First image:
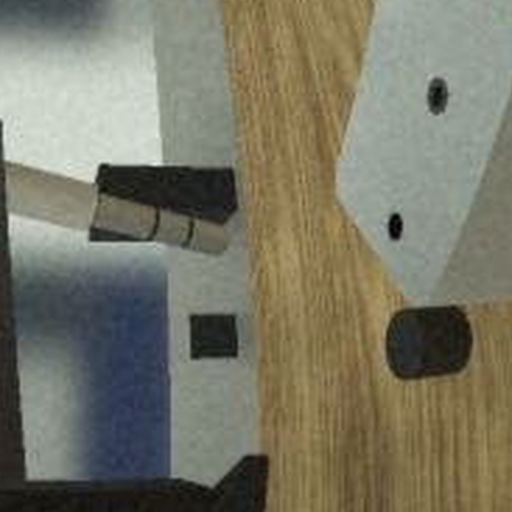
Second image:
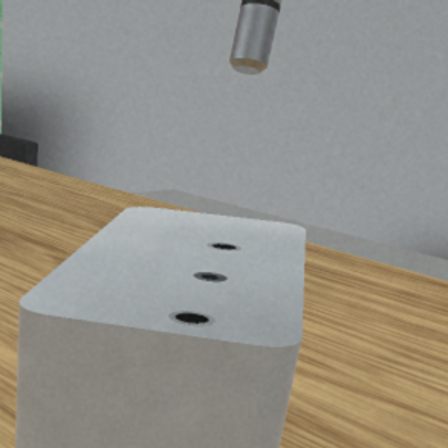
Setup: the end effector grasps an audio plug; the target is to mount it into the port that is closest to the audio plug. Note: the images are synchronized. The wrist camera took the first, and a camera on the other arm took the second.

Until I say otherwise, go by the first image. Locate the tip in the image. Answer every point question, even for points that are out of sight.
(223, 242)

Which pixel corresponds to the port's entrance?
(395, 226)

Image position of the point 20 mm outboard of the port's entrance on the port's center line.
(321, 226)

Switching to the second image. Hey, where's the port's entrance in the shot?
(191, 318)

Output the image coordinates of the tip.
(246, 70)

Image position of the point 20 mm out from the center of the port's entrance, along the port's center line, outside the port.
(206, 212)

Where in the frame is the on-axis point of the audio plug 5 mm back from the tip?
(253, 37)

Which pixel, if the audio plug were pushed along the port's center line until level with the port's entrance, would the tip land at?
(209, 323)

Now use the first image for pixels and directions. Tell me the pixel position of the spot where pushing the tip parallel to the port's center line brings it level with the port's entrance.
(399, 241)

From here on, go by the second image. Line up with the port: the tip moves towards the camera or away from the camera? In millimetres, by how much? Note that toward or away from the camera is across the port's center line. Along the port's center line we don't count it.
away, 1.9 mm

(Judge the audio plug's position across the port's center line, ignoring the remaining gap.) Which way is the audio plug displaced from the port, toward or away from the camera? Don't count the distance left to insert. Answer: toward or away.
toward

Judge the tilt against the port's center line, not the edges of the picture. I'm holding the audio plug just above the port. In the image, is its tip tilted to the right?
No

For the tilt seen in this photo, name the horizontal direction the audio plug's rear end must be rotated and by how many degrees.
Left, 4°

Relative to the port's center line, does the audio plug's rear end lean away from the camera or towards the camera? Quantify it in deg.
away, 16°

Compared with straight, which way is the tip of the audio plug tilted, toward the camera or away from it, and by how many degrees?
Toward the camera, 16°
